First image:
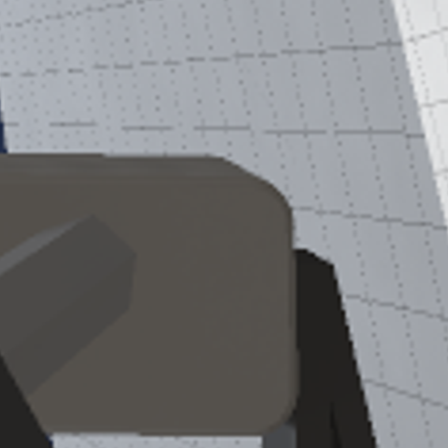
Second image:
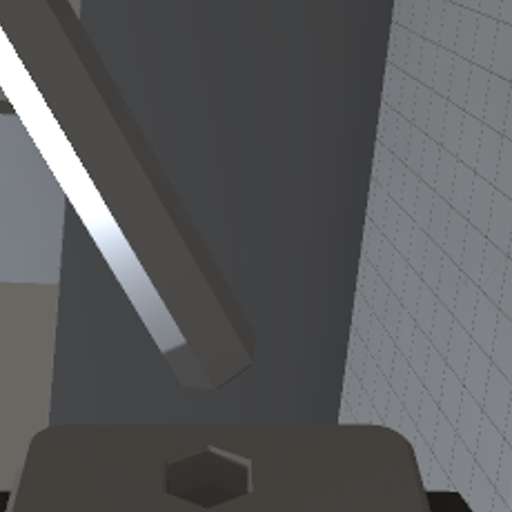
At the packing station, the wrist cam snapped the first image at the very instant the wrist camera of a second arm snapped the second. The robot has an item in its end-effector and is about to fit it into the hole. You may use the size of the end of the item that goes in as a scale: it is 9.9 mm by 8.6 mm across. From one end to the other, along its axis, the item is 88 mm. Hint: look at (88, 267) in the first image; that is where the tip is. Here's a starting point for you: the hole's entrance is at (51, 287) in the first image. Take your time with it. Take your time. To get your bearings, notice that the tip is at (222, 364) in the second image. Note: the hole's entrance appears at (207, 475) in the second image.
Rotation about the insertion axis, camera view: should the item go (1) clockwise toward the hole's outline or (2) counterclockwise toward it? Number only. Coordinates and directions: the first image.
2
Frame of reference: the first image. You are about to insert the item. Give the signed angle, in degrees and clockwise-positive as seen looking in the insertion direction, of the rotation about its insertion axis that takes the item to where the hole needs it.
-8°
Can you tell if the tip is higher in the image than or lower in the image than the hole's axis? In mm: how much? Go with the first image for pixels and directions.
4.0 mm higher
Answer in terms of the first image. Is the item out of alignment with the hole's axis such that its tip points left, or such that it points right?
right
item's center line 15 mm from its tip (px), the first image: (36, 305)
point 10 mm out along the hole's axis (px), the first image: (68, 309)
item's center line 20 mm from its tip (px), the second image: (137, 218)
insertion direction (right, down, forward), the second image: [0.00, 0.95, 0.30]
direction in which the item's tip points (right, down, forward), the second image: [0.44, 0.84, 0.32]
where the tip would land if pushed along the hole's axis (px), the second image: (222, 453)
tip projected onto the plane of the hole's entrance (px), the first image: (67, 244)
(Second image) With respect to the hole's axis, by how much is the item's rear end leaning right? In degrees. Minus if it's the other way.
-26
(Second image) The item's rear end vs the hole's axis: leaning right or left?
left
